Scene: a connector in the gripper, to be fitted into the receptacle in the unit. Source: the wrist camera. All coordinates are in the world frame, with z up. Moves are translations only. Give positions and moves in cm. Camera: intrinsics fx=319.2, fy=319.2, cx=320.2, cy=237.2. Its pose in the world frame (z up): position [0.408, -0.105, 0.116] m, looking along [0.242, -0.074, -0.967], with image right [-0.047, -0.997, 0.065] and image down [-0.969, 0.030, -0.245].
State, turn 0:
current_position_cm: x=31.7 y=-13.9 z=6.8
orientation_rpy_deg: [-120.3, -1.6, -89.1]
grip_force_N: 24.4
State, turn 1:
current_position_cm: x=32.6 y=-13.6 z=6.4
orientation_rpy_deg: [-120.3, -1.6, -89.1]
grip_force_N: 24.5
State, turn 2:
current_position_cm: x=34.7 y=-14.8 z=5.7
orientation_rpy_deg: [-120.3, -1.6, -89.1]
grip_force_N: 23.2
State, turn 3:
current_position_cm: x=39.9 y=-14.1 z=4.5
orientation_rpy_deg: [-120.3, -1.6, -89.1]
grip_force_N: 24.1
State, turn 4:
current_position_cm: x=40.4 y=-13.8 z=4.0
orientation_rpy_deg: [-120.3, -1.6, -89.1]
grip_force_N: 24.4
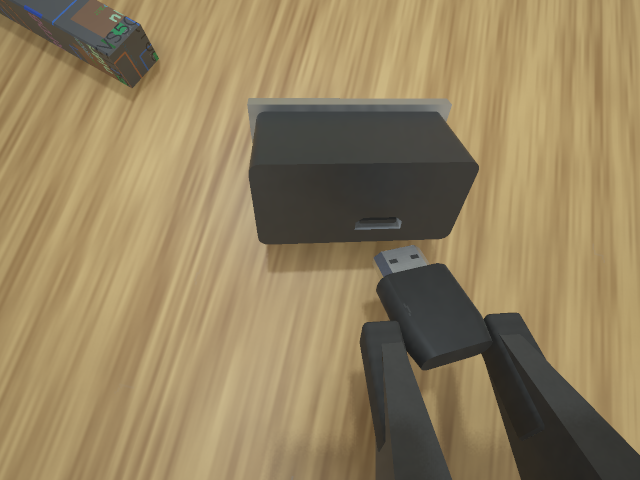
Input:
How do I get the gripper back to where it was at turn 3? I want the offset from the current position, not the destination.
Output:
x=-0.5 y=-0.3 z=0.5

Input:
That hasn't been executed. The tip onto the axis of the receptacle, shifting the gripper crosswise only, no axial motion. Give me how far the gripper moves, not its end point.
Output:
x=0.0 y=0.3 z=0.1
